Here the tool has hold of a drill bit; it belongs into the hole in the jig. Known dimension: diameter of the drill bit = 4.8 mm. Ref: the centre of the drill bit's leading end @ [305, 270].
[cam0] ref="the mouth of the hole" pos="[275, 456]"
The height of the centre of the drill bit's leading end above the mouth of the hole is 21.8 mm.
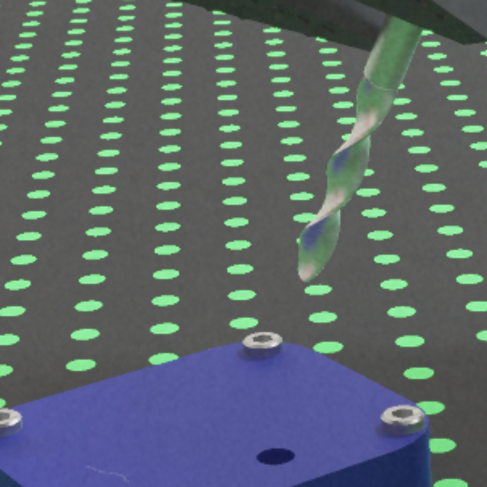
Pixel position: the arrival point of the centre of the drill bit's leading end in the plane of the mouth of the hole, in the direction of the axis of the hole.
[314, 425]
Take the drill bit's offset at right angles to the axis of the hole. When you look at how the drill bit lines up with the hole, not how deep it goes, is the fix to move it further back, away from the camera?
No
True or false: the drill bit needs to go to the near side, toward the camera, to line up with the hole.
True
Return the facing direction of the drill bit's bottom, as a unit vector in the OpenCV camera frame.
[-0.31, 0.75, 0.59]
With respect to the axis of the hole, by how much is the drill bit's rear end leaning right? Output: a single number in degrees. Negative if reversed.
20
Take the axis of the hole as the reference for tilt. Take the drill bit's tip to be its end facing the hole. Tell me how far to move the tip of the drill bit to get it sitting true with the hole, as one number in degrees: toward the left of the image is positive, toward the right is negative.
-20°
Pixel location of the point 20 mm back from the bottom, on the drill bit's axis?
[353, 149]
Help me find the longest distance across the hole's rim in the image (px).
39
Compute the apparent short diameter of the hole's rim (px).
17
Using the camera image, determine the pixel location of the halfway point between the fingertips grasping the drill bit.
[438, 32]
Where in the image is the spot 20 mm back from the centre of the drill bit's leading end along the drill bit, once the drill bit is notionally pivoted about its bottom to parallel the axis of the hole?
[297, 121]
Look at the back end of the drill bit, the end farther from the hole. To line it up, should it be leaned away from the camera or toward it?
Away
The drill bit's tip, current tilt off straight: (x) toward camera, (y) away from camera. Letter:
y
